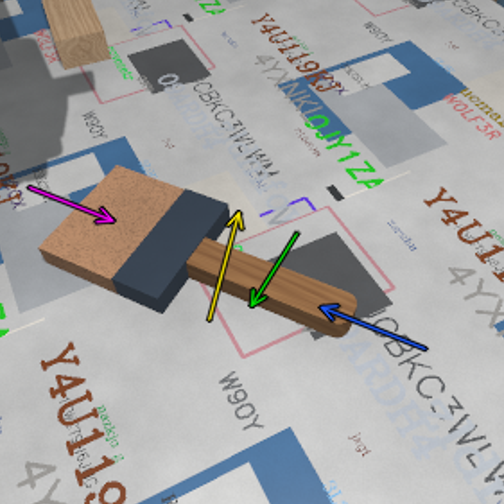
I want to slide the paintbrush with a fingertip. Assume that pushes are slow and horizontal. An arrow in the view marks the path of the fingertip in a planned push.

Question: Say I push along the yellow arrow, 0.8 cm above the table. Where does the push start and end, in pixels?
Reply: From (209, 320) to (238, 213)

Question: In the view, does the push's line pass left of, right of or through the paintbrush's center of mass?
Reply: Right of it

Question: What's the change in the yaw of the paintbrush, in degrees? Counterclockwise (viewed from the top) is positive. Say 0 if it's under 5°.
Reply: 48
